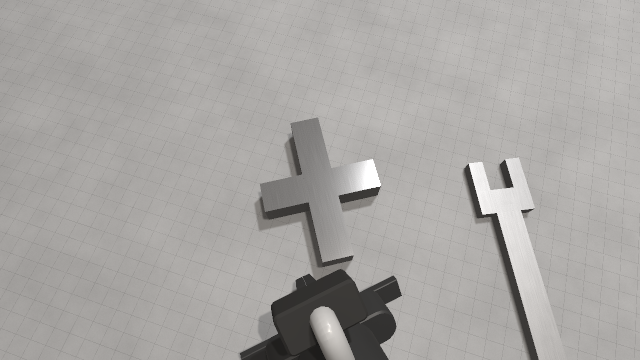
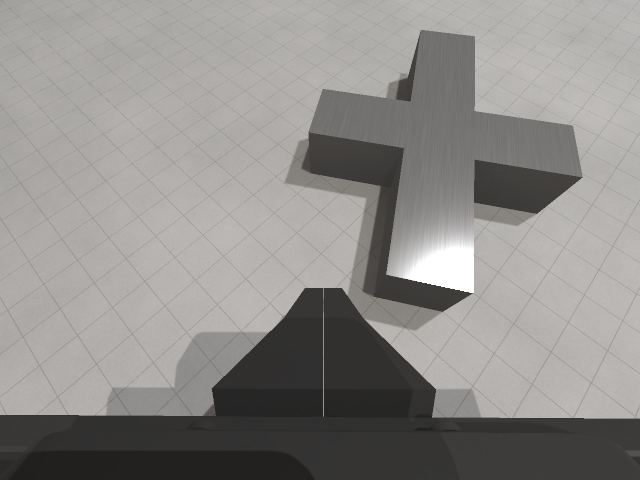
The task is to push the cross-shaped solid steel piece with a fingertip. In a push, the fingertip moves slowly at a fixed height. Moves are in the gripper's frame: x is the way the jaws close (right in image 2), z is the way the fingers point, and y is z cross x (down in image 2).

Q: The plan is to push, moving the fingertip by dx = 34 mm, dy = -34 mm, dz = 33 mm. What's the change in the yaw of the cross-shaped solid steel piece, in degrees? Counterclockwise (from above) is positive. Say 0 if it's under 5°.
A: 8
